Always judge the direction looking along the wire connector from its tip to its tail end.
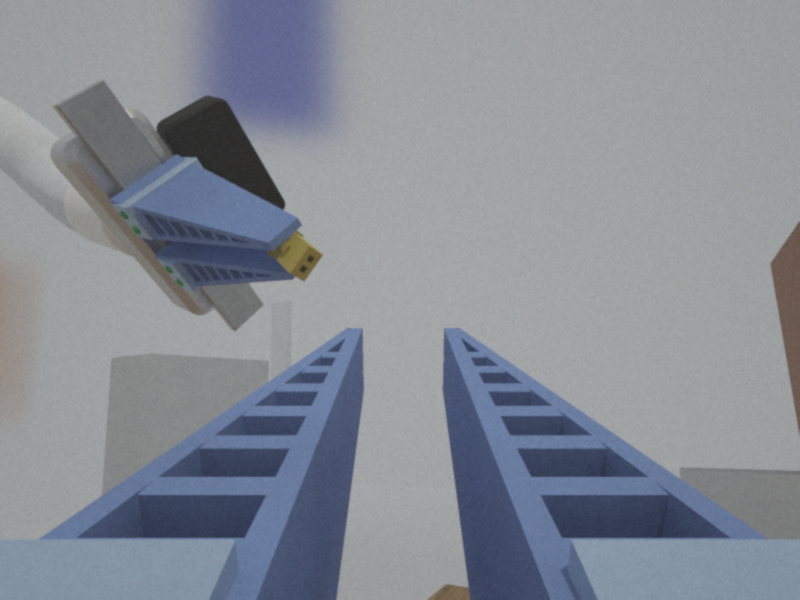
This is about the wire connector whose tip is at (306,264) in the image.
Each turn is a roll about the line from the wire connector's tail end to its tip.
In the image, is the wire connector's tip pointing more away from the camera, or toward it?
Toward
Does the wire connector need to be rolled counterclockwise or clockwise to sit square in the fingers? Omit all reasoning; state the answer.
Clockwise
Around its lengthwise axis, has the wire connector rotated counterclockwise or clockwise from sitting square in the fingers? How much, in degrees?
23.8° counterclockwise
